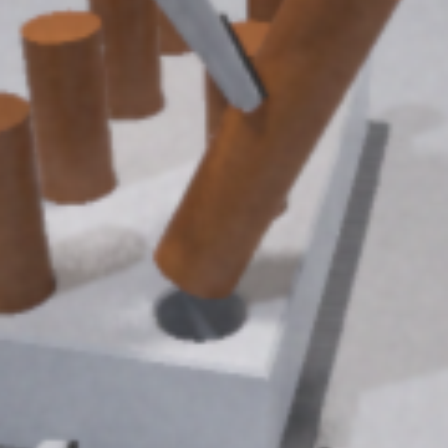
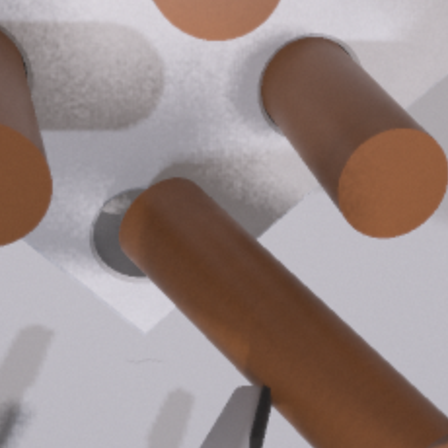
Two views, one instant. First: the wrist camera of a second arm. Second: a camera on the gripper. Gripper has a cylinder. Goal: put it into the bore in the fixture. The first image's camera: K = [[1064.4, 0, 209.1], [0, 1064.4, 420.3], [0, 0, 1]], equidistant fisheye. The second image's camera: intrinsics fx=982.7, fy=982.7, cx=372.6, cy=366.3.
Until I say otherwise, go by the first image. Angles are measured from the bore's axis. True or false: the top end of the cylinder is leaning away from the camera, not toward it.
True

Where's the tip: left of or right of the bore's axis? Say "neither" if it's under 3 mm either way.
neither

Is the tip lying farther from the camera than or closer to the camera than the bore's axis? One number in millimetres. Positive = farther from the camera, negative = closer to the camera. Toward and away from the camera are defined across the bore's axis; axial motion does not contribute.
7.0

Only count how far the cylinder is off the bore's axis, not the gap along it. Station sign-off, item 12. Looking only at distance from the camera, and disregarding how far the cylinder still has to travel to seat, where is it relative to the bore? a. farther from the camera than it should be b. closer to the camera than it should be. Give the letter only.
a

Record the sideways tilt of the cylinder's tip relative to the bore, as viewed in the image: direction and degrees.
Left, 26°
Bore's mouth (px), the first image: [201, 309]
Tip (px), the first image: [194, 270]
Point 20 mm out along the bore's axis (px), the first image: [198, 237]
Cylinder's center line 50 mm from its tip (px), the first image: [294, 86]
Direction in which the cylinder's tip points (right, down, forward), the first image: [-0.42, 0.68, 0.60]
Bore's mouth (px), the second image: [145, 236]
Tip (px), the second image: [162, 220]
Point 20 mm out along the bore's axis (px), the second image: [163, 283]
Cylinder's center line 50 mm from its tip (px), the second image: [318, 373]
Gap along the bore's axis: 6.1 mm
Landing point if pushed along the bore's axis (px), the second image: [156, 207]
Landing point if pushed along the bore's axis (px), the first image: [195, 291]

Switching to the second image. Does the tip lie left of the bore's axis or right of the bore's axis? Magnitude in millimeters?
Right, 4.5 mm

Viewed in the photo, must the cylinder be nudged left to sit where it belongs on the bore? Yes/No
Yes

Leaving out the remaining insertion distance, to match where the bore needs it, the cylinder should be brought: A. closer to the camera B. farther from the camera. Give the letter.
B

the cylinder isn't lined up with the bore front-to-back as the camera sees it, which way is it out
forward, toward the camera
